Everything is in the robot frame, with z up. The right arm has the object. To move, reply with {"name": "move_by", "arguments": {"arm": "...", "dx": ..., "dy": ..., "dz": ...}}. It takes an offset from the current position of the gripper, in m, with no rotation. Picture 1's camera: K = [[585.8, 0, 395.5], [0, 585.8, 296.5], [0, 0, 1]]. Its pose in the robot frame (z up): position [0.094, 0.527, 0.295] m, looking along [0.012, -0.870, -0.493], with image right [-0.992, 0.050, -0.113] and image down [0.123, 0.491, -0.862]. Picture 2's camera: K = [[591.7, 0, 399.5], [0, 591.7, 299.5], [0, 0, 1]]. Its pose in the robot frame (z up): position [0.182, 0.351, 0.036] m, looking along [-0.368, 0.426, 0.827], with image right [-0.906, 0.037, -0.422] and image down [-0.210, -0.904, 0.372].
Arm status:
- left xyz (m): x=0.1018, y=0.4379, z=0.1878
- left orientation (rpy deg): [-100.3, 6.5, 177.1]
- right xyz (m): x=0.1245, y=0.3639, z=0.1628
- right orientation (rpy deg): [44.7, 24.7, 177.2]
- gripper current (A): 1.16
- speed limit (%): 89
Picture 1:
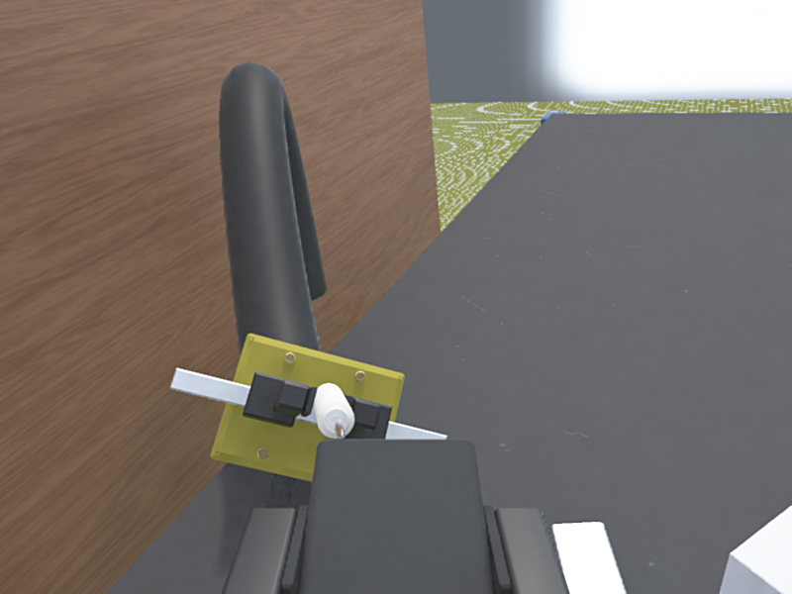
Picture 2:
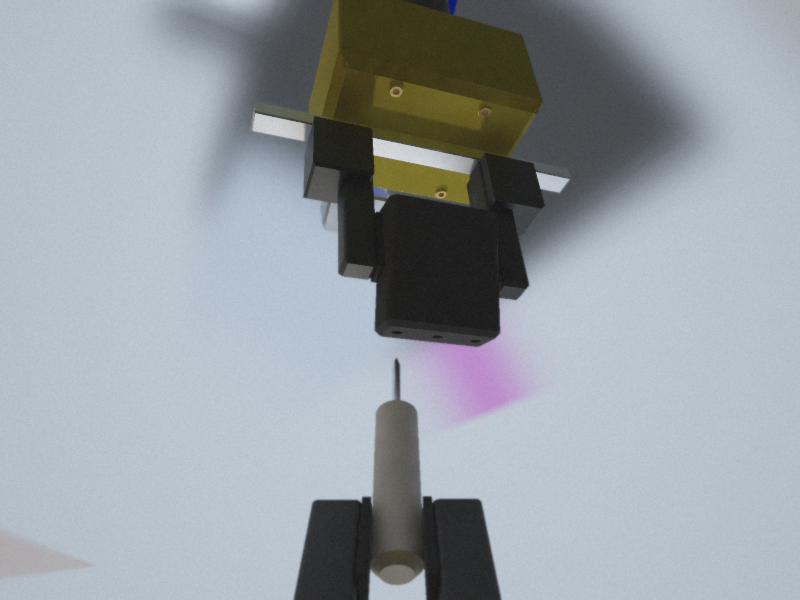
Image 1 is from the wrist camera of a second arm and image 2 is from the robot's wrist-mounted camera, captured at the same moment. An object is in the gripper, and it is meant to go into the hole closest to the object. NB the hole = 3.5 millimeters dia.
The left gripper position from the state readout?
x=0.1018, y=0.4379, z=0.1878
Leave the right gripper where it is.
{"name": "move_by", "arguments": {"arm": "right", "dx": 0.0000, "dy": 0.0000, "dz": 0.0000}}
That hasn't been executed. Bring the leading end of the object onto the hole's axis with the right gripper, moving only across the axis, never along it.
{"name": "move_by", "arguments": {"arm": "right", "dx": -0.0009, "dy": 0.0003, "dz": 0.0021}}
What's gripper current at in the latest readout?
1.16 A
